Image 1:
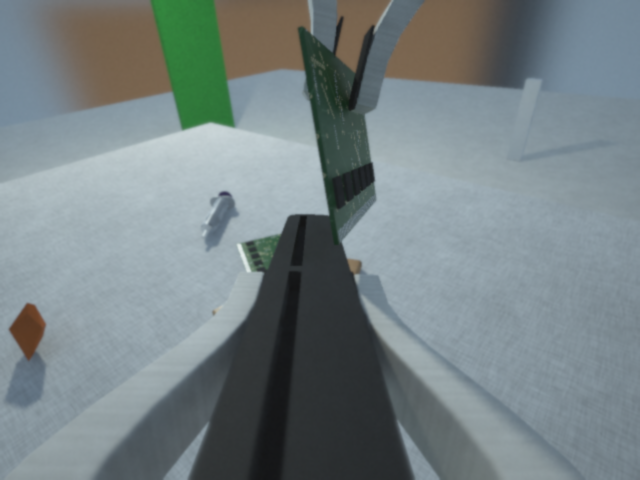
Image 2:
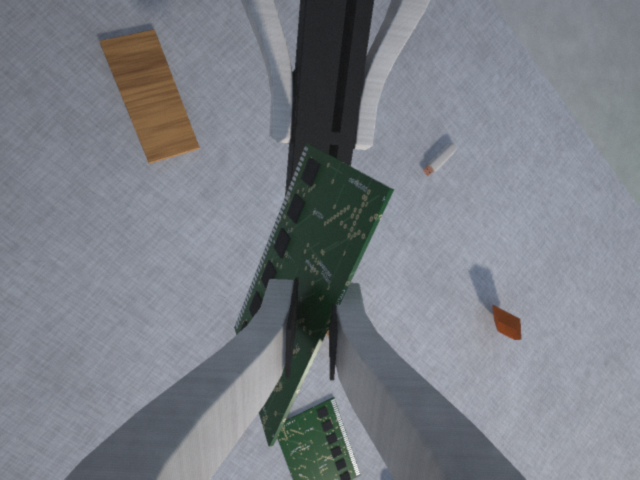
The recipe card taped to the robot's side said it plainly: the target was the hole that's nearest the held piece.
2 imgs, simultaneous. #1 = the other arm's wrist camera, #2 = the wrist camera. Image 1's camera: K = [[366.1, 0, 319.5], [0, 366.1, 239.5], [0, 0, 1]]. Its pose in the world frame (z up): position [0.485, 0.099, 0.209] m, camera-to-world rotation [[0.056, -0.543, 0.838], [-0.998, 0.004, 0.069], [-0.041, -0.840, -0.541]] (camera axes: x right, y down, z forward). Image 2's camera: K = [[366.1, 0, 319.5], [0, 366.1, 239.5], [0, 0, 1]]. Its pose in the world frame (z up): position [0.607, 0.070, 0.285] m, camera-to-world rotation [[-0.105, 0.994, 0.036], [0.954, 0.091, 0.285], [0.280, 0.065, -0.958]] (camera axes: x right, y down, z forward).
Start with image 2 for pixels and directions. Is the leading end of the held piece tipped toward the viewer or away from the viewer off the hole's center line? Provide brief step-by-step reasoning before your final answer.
If it were straight, the held piece would be seen about 23° from end-on
It's seen about 29° from end-on
Its tail end leans 29 - 23 = 6° away from the viewer, so its leading end points toward the viewer
Final answer: Toward
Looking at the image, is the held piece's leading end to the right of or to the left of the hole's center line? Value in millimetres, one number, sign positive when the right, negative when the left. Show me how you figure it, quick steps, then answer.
Leading end at [269, 242], hole at [322, 243]
Gap along the axis ≈ 8.3 mm
Pushed straight in, it lands at [268, 234]
Its miss has a component of 48.8 px to the left
Scale that way ≈ 2.29 px/mm
Offset = 48.8 / 2.29 = 21.3 mm
Final answer: -21.3
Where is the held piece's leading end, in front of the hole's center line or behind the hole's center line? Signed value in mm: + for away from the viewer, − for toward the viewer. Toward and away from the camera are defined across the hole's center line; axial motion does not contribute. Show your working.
Image 2: leading end at [269, 242], hole at [322, 243]
Image 1: leading end at [361, 217], hole at [300, 233]
Let g be the gap along the axis, d the offset away from image 2's camera, and s the offset to the right in image 2
s ≈ -21.3 mm
In image 2 it looks -9.9 mm out along the axis: 0.43 g + 0.89 d + 0.14 s = -9.9
In image 1 it looks 7.2 mm out along the axis: 0.97 g + 0.21 d - 0.08 s = 7.2
Solving: g = 8.2 mm, d = -11.7 mm
Final answer: -11.7
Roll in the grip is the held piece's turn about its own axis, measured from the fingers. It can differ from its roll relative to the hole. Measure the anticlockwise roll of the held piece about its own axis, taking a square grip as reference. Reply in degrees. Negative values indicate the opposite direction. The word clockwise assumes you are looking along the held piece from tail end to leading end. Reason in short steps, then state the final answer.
Across its leading end, its midline runs from [237, 323] to [305, 148]
Square in the fingers, that would run from [270, 322] to [267, 141]
So it's rolled about 22° clockwise
Final answer: -22
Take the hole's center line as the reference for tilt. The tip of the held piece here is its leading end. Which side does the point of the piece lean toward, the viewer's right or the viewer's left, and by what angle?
The viewer's left, 10°
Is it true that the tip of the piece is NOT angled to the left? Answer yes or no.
no
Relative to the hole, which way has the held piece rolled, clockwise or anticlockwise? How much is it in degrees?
Clockwise, 17°
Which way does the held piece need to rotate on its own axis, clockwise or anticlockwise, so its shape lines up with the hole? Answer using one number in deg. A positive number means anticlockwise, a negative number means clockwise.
+17
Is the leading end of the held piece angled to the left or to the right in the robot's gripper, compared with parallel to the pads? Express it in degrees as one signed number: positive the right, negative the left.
-22
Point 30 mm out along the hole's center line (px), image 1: [302, 160]
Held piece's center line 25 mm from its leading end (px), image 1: [351, 154]
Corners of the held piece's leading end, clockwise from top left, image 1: [373, 201], [376, 201], [340, 243], [335, 243]
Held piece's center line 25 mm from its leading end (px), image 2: [287, 271]
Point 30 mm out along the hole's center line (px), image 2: [337, 275]
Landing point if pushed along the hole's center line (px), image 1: [359, 237]
